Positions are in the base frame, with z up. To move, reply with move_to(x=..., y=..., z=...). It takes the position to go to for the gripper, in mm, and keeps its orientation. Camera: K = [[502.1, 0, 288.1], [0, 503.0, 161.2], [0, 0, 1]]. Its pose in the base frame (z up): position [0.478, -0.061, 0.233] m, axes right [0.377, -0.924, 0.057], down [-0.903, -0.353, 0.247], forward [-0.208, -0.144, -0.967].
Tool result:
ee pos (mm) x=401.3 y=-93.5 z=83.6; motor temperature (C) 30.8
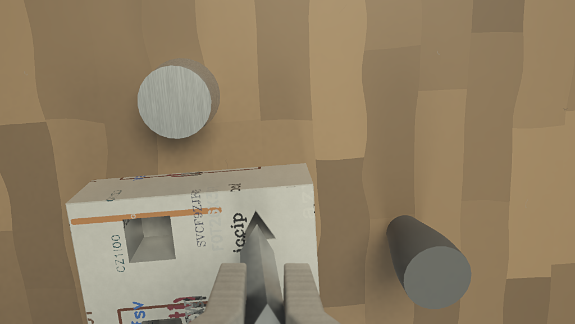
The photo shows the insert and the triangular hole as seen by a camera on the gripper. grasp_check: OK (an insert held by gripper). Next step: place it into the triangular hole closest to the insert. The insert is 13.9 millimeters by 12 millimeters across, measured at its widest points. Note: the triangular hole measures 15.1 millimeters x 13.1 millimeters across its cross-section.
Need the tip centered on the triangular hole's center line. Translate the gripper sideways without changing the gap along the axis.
move_to(x=403.2, y=-92.9, z=83.6)
